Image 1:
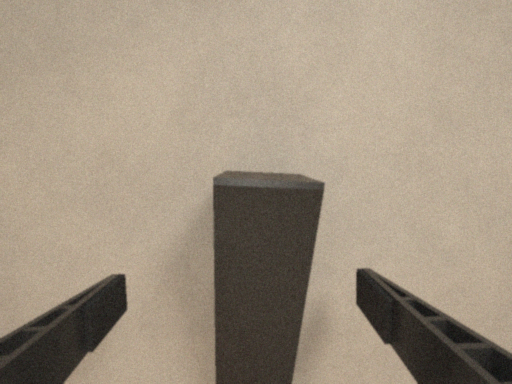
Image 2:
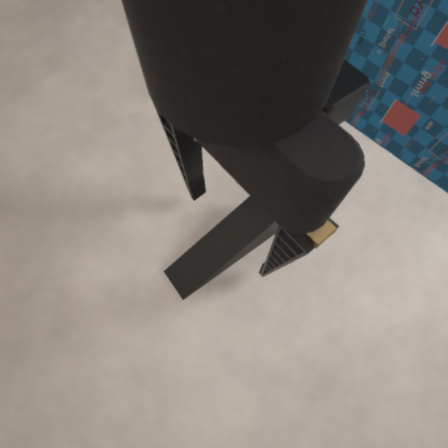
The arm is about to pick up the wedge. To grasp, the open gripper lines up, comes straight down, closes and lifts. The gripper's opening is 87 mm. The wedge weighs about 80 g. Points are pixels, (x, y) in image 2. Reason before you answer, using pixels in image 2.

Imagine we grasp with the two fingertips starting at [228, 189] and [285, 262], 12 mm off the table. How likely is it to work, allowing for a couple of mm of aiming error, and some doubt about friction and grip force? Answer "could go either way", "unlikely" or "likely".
Way in: clear.
The fingers overlap it by 31 mm from their tips.
Width at the pads: 31 mm
Once gripped, the pads press on it head-on.
Weight: about 80 g
Center of mass: [239, 234], 19 mm horizontally from the middle of where it's gripped
The pads can hold that.
Answer: likely
